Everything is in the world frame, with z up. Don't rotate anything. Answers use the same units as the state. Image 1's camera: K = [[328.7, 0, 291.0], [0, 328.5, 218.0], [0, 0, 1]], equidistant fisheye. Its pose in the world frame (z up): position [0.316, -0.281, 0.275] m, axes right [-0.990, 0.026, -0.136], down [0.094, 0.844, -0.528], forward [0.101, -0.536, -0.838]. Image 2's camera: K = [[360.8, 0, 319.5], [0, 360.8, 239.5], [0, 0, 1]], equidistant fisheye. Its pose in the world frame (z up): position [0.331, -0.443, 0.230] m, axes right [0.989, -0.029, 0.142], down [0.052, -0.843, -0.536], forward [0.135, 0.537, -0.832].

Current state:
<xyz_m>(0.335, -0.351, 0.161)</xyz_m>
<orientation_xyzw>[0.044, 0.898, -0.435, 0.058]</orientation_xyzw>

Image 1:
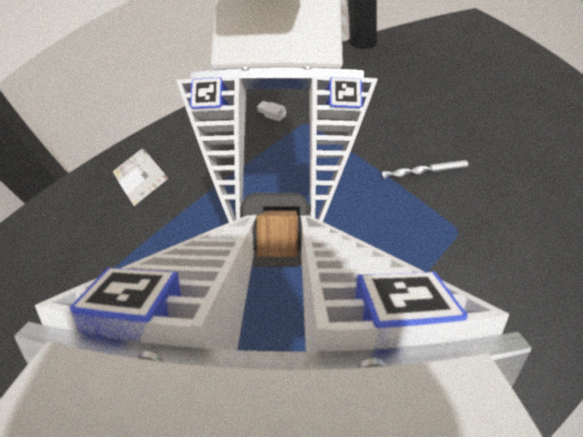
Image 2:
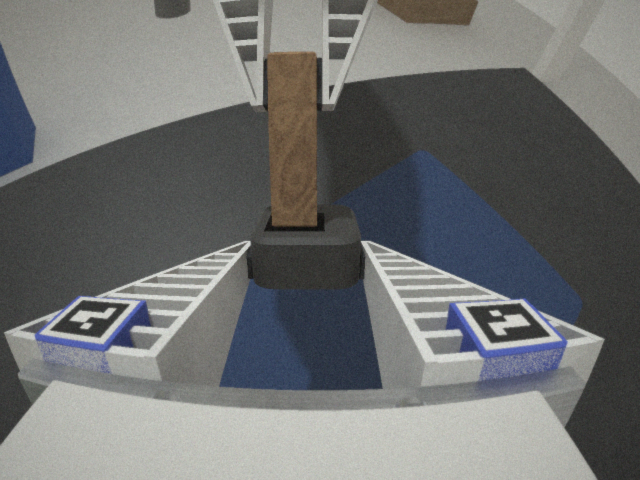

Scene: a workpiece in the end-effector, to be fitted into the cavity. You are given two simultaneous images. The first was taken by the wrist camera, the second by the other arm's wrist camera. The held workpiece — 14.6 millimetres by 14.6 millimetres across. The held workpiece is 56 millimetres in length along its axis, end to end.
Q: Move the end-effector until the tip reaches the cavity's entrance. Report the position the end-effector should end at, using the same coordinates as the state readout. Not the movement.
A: (0.335, -0.351, 0.161)
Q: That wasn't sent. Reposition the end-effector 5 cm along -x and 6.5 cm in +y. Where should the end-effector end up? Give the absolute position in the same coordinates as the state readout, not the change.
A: (0.285, -0.286, 0.161)
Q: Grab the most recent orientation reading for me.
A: [0.044, 0.898, -0.435, 0.058]
